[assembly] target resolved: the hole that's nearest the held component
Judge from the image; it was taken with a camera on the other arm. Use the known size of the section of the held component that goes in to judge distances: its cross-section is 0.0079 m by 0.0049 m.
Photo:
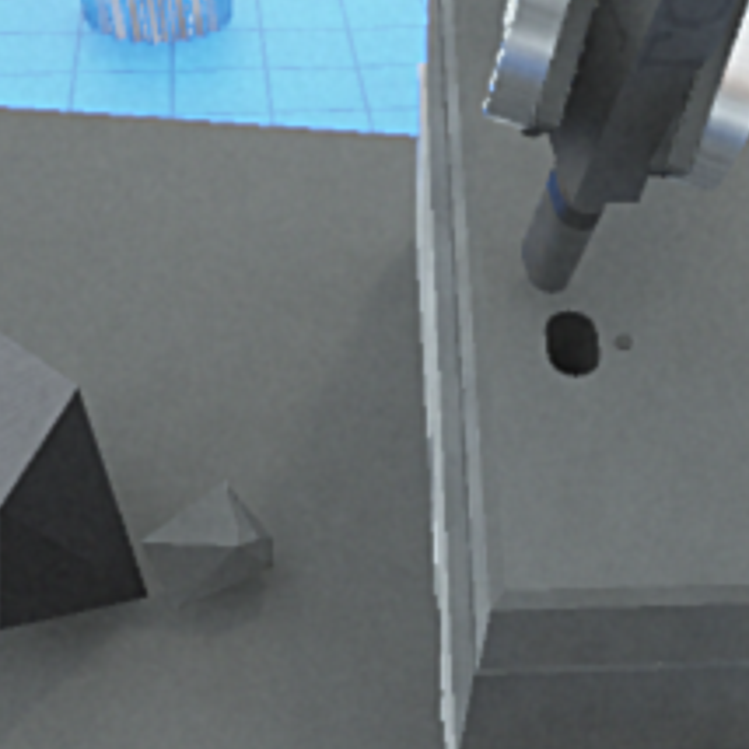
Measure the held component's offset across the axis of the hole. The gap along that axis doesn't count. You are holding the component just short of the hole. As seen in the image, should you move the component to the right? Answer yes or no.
Yes

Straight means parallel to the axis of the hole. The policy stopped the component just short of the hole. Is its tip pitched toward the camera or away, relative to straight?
Its tip is pitched toward the camera.

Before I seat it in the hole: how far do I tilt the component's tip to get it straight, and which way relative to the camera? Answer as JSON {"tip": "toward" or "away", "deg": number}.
{"tip": "away", "deg": 2.4}

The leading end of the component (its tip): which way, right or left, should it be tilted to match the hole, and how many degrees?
Right, 9.1°

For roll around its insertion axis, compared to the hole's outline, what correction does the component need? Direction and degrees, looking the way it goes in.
Clockwise 11.2°

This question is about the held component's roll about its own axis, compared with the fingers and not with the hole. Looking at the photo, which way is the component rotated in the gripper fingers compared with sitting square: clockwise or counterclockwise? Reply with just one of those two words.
counterclockwise

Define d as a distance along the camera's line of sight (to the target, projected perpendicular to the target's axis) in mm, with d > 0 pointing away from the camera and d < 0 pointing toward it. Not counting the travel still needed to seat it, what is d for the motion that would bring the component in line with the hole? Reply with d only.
-7.8

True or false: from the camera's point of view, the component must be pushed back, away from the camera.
False
